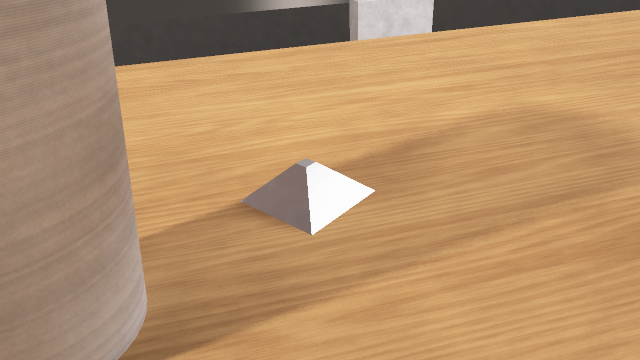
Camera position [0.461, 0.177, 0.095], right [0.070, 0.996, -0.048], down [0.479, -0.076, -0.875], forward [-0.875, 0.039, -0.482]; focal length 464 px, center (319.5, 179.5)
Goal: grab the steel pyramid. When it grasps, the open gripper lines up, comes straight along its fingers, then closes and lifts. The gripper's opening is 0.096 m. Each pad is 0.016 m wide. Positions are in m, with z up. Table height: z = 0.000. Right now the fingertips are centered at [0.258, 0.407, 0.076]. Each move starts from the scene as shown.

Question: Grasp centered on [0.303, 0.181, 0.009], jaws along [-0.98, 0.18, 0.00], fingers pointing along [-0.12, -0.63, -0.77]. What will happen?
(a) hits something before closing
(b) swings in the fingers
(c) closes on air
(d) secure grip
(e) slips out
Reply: e

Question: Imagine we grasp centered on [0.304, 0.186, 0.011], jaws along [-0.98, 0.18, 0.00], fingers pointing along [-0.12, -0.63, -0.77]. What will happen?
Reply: It slips out of the fingers as they lift.
